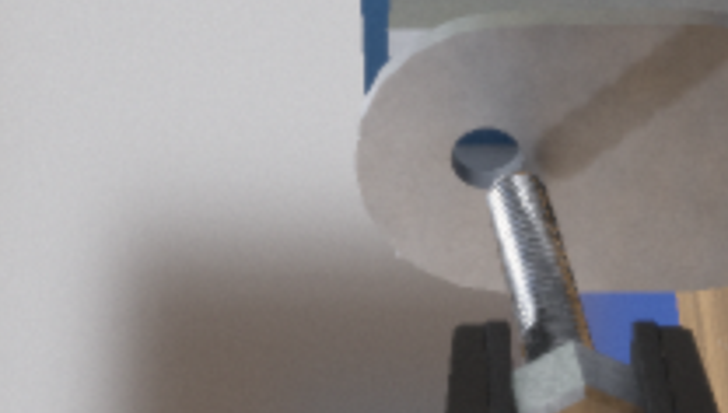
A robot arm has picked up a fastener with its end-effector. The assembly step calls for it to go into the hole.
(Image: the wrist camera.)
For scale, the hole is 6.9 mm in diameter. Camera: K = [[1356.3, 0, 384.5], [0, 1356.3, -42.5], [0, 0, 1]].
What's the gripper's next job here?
Swing the fastener's rear end 6 deg left, pivoting on its tip. Shift the fastener 2.7 mm left and 3.4 mm closer to the camera. Then push it straight in.
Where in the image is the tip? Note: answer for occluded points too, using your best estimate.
(516, 195)
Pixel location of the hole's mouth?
(486, 158)
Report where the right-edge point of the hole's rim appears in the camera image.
(522, 157)
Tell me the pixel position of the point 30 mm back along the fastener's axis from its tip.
(573, 407)
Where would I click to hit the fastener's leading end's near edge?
(515, 169)
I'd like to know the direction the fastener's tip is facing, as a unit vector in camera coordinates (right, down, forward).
[-0.05, -0.38, 0.93]
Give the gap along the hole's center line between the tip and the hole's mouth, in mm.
1.5 mm
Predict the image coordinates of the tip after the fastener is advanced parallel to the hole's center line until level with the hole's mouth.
(516, 187)
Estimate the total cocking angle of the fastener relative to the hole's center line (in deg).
6 deg
